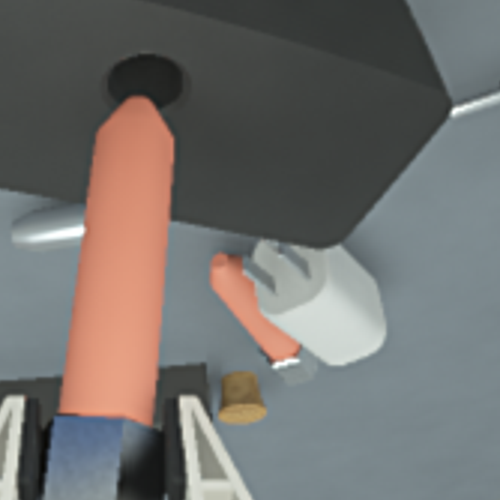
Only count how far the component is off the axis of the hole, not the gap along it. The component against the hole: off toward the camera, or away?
away

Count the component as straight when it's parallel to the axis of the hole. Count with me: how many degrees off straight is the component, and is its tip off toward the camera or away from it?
6 degrees, toward the camera.

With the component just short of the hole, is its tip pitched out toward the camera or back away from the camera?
Out toward the camera

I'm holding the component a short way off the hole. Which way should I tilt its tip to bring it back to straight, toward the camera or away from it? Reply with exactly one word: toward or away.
away

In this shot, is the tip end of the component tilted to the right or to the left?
It's tilted to the right.

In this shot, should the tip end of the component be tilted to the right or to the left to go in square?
It should be tilted to the left.

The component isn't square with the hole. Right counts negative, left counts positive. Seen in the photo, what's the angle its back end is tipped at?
7°

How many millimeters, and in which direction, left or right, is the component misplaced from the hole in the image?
1.6 mm, left

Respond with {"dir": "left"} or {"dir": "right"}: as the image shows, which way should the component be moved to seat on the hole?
{"dir": "right"}

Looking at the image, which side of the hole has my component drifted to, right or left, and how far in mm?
Left, 1.6 mm
